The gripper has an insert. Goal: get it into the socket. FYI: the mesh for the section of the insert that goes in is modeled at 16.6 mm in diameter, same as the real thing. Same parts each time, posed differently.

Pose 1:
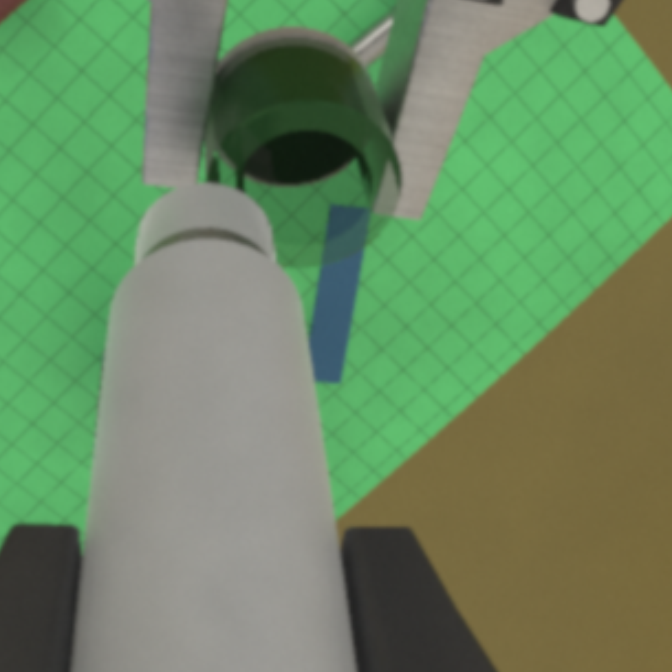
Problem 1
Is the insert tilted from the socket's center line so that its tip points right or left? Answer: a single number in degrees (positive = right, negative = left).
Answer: -0.4

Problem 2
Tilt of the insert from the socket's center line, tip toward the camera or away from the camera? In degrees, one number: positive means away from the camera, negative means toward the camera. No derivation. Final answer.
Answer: 5.4

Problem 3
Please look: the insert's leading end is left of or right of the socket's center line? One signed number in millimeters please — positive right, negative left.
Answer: -13

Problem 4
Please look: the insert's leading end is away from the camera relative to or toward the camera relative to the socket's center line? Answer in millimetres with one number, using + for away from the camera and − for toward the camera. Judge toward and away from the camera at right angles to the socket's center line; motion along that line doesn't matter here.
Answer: 3
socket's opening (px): [304, 189]
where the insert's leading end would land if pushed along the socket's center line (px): [204, 219]

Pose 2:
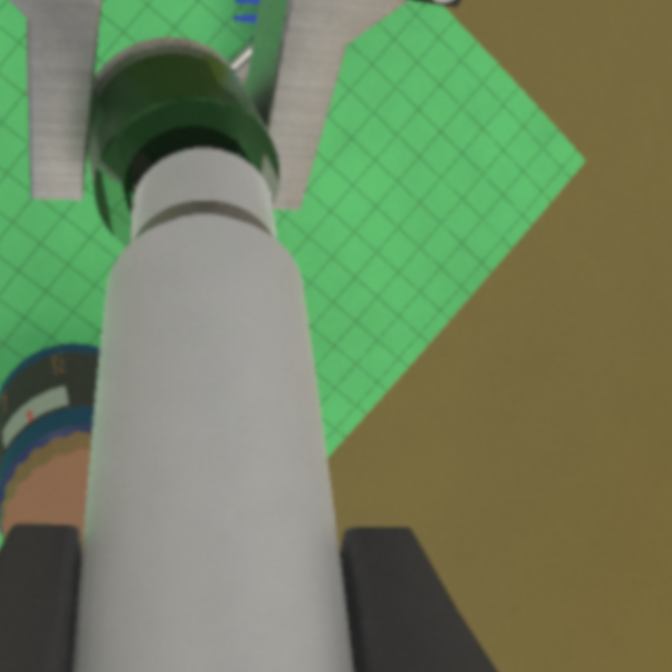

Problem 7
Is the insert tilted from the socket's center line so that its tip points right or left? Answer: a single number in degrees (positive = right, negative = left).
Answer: 9.5

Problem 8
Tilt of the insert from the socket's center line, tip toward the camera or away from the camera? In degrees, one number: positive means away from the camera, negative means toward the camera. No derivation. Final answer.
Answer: -0.9

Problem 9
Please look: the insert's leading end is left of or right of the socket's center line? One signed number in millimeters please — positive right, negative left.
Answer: 1

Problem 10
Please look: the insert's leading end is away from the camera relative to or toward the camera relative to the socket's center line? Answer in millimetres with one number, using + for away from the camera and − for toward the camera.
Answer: -3
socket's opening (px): [188, 184]
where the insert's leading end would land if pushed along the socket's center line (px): [188, 165]

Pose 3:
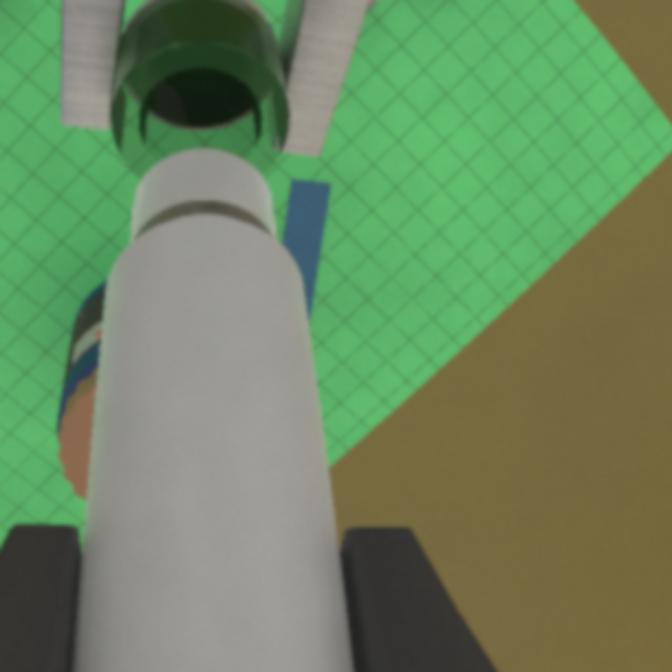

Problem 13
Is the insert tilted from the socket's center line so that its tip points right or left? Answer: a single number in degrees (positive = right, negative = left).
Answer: 0.0

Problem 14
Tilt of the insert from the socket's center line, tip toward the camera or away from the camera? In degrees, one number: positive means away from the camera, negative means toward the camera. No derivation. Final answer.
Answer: 0.0

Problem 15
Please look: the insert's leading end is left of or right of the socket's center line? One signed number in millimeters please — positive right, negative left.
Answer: 0

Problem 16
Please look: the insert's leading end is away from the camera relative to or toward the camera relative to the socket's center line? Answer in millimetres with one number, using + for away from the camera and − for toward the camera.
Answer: 0
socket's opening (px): [200, 123]
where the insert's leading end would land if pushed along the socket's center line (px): [200, 123]

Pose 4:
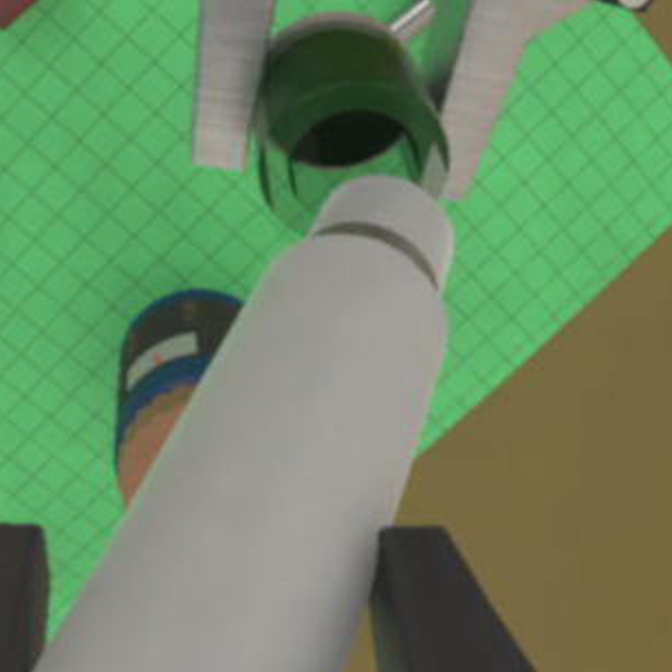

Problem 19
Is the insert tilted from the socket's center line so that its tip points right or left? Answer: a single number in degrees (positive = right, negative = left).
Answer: 19.6

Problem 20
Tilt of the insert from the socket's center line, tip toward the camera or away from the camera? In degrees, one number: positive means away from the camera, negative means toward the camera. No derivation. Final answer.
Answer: 8.6

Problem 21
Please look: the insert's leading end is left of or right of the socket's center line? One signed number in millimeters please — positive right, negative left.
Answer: 2

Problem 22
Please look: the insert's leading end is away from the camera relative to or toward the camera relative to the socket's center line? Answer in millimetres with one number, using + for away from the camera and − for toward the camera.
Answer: 3
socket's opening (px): [355, 169]
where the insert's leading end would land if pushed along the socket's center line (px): [373, 187]

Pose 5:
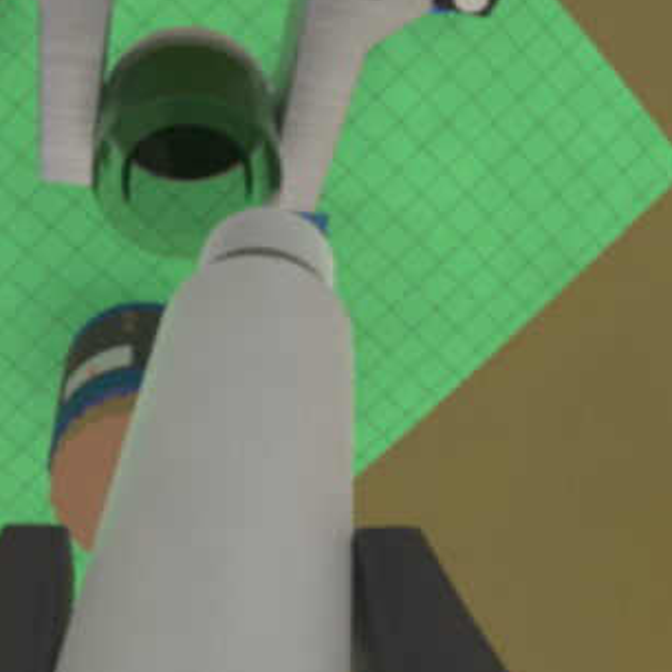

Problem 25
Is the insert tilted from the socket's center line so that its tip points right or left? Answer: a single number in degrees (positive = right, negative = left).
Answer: 7.1

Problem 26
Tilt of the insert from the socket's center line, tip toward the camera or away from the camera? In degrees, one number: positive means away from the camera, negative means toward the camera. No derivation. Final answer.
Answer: 8.6

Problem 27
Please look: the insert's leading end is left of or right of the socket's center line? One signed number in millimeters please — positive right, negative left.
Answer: 9

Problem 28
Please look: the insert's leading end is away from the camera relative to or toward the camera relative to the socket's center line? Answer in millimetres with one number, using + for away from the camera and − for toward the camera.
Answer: 7
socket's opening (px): [187, 182]
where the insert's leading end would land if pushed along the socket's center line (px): [262, 222]

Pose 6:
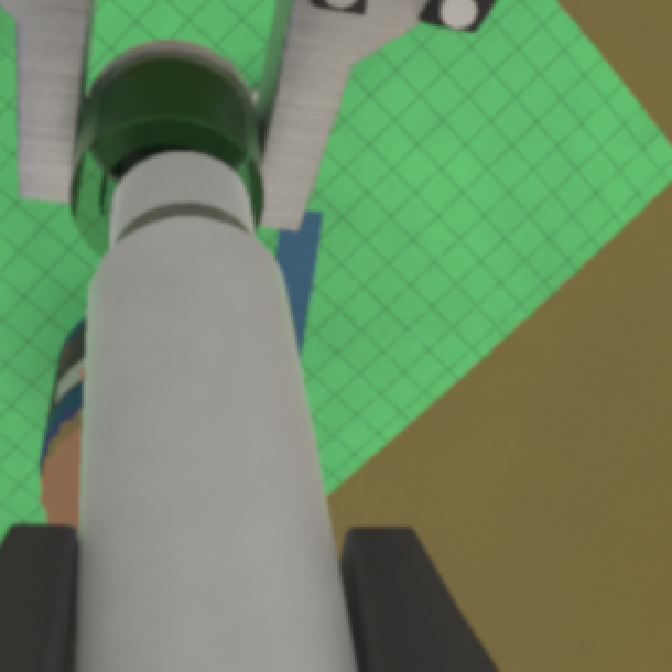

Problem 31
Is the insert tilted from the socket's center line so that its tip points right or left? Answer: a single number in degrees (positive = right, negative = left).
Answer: -2.6

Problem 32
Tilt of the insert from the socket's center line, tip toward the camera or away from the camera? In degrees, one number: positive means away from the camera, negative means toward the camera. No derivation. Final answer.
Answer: 0.5

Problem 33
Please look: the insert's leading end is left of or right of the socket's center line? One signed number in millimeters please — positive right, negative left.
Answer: 2

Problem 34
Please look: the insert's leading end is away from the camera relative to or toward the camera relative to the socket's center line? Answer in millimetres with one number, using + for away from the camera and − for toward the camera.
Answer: -2
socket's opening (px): [166, 202]
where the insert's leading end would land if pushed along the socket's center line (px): [180, 186]

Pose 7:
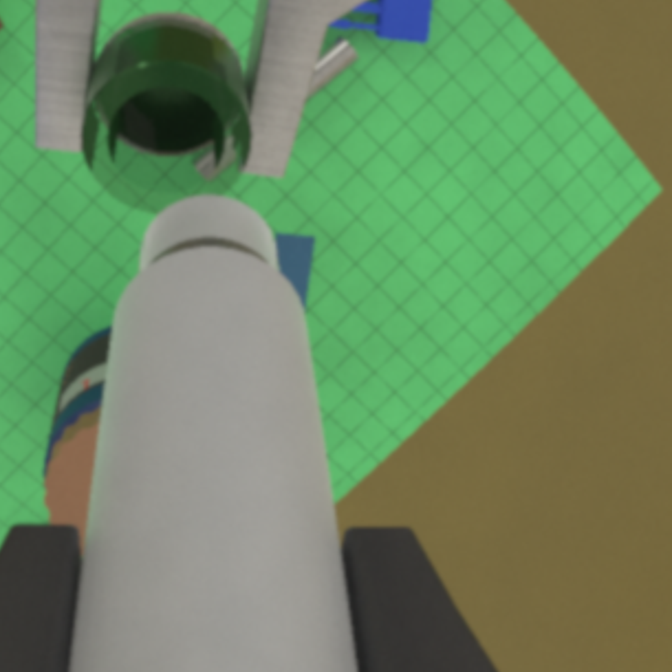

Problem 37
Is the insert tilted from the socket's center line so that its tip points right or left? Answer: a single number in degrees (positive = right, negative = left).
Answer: 0.8

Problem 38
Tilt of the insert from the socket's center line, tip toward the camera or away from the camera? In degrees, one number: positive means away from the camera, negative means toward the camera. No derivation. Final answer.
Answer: 2.9

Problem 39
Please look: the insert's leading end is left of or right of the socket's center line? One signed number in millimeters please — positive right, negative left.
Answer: 6

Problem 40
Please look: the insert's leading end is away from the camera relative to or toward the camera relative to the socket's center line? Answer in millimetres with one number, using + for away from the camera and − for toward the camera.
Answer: 3
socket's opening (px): [166, 141]
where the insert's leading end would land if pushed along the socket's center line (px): [204, 160]
